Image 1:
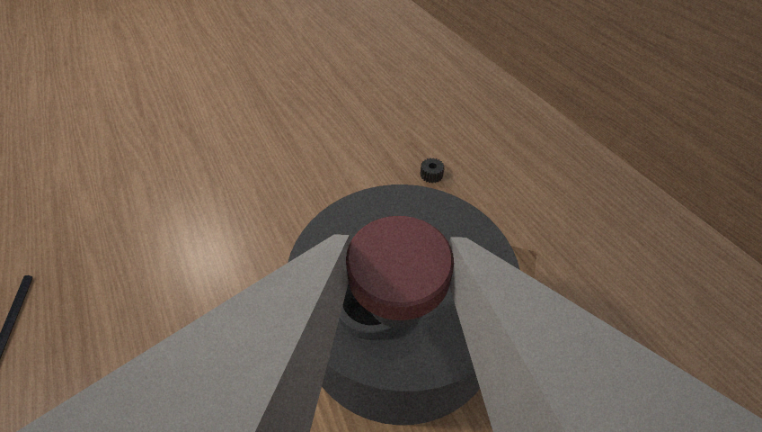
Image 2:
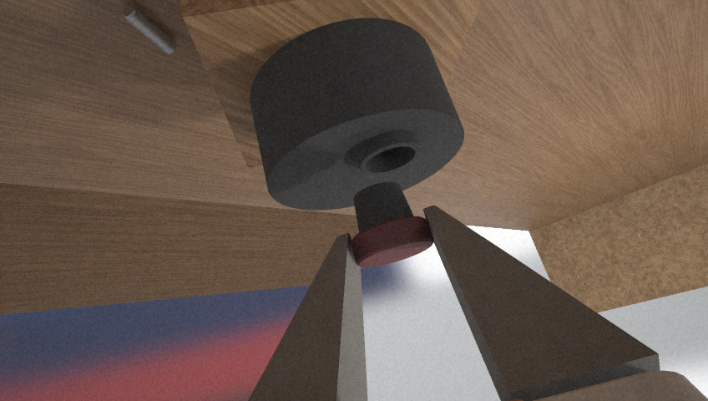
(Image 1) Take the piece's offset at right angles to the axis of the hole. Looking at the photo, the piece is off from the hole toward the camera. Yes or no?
Yes
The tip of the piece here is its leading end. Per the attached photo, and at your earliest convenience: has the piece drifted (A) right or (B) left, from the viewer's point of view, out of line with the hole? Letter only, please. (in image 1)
A
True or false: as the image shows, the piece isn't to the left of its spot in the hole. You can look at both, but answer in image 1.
True
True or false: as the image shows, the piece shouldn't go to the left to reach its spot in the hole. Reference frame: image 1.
False
